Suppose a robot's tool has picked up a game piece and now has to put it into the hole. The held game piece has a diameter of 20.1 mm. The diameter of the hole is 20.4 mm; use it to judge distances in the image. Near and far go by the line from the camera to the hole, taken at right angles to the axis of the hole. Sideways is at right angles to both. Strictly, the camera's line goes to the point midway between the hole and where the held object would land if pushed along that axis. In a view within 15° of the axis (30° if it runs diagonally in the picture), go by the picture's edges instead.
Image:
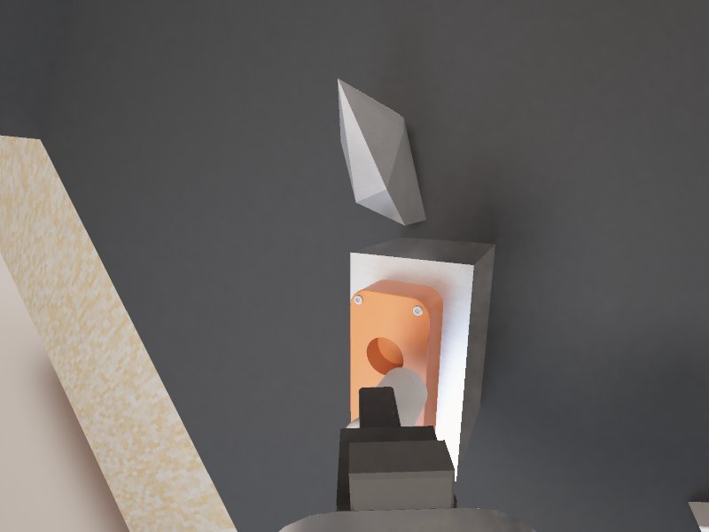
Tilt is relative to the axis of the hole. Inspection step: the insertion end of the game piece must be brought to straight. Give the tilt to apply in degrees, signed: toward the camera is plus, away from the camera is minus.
7°
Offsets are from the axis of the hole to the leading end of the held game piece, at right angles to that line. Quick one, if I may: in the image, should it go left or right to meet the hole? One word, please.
left
